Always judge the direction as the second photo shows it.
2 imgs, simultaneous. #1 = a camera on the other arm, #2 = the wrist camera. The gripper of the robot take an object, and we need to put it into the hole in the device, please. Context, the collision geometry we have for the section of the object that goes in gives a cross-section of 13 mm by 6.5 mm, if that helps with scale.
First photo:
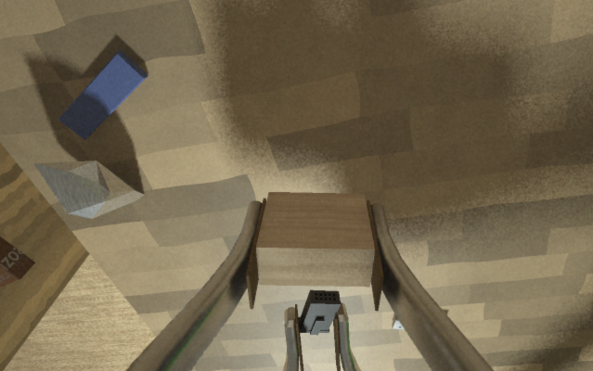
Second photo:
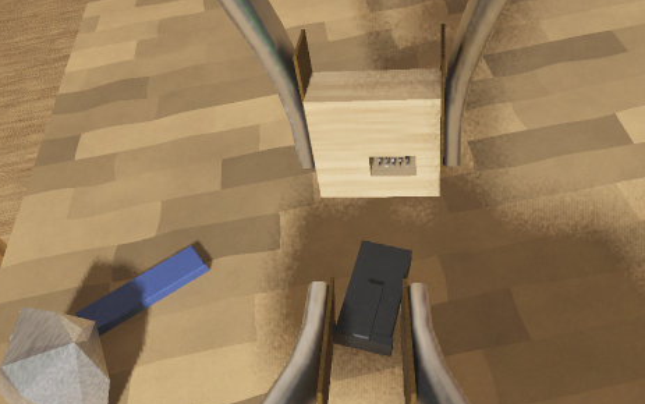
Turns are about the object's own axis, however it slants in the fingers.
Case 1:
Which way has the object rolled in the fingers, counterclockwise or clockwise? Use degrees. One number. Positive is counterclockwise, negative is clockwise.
1
